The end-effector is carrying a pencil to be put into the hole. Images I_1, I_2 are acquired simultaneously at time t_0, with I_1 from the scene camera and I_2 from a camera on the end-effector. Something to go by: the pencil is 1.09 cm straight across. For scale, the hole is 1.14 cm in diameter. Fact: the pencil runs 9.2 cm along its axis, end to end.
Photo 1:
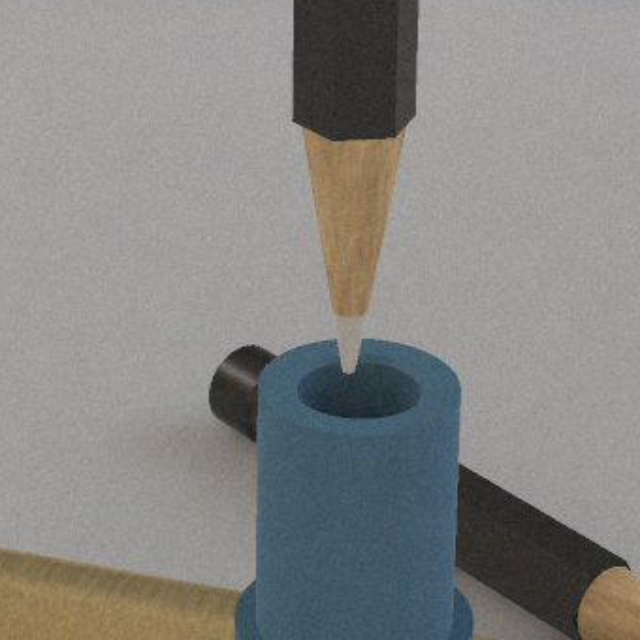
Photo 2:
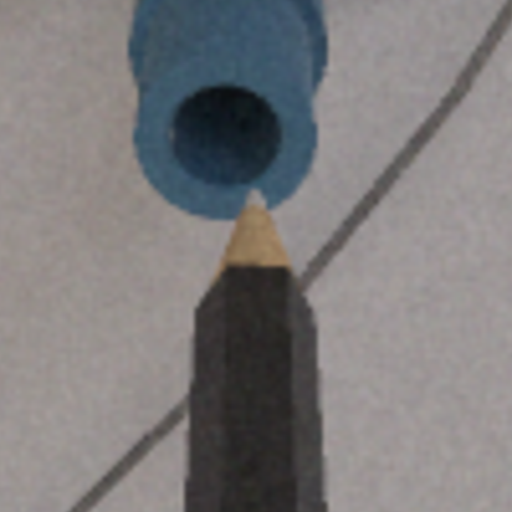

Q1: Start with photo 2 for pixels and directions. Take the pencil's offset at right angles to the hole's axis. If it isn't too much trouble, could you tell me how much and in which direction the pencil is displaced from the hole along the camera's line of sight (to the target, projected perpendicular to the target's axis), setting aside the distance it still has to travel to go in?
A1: 4.1 mm away from the camera
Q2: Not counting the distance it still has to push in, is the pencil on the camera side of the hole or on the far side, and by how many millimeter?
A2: On the far side, 4.1 mm.
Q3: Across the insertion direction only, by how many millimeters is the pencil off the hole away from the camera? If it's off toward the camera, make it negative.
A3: +4.1 mm
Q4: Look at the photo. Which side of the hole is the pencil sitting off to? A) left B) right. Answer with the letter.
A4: B
